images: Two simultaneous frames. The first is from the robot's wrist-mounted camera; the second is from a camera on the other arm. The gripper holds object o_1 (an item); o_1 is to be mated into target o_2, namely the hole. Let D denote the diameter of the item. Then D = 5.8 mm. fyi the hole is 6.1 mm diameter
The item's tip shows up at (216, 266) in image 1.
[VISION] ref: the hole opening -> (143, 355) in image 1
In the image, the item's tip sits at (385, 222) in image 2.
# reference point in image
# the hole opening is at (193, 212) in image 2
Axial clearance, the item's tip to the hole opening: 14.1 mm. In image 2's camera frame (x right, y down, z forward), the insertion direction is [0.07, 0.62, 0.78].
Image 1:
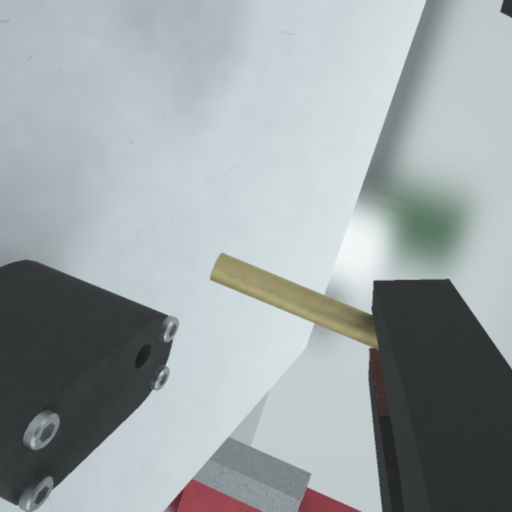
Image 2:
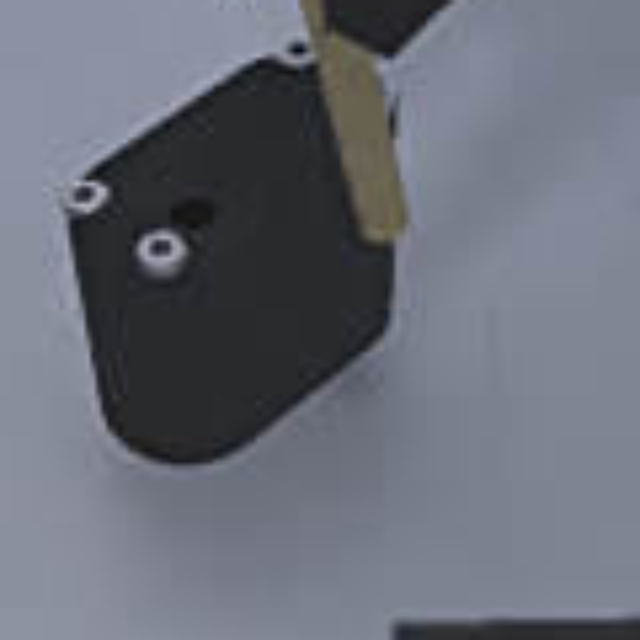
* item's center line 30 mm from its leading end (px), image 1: (358, 325)
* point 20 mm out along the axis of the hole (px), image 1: (222, 389)
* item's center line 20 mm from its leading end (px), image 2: (352, 88)
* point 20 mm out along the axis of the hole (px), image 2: (180, 86)
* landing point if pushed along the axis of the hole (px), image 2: (384, 309)
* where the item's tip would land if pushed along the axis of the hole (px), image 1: (153, 242)

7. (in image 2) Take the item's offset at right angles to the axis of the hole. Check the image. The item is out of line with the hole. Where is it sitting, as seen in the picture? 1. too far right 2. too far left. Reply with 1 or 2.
1

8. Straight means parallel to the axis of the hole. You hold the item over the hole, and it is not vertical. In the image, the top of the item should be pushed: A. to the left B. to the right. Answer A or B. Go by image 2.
B

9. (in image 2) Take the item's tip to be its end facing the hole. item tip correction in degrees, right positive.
-11

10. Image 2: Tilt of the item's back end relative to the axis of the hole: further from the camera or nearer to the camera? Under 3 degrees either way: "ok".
ok

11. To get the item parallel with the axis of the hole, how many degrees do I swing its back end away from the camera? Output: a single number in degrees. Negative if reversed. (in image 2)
1

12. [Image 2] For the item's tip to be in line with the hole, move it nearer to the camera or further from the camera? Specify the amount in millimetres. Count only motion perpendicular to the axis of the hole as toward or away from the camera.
further, 19 mm

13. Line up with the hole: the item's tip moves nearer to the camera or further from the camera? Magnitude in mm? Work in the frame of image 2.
further, 19 mm
